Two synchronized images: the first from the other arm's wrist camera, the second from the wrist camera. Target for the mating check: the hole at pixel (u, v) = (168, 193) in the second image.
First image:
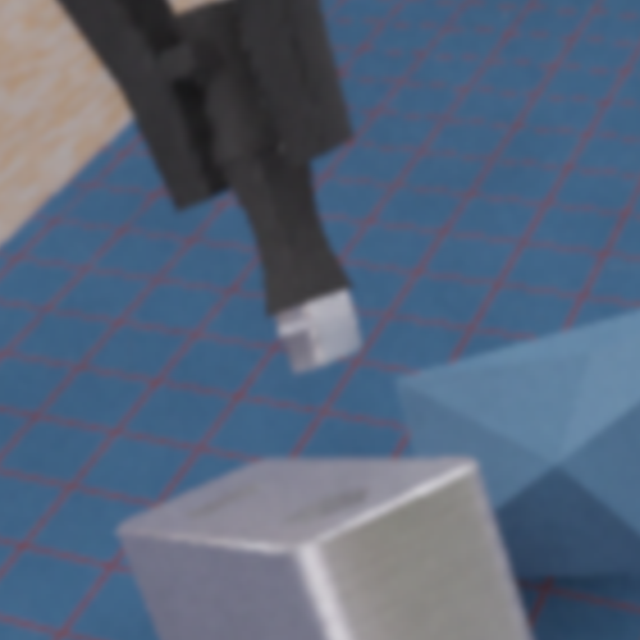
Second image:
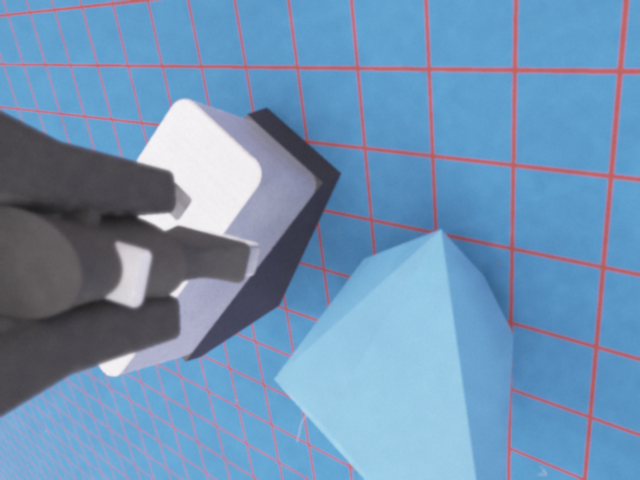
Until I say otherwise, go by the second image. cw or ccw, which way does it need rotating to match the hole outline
cw
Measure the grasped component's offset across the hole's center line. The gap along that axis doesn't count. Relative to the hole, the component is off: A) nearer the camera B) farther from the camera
A
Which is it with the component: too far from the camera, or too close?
Too close to the camera, 30.2 mm.
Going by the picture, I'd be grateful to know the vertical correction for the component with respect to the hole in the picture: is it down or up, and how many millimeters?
Up, 14.3 mm
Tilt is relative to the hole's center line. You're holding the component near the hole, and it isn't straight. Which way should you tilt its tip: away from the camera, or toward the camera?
toward
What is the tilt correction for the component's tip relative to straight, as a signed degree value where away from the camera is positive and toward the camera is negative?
-4°
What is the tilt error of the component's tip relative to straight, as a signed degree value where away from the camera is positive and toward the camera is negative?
+4°
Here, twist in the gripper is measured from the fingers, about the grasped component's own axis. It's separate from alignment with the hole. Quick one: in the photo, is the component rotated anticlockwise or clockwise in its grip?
It's rotated clockwise in its grip.
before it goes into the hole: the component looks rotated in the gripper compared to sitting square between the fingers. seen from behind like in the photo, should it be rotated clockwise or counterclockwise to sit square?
counterclockwise
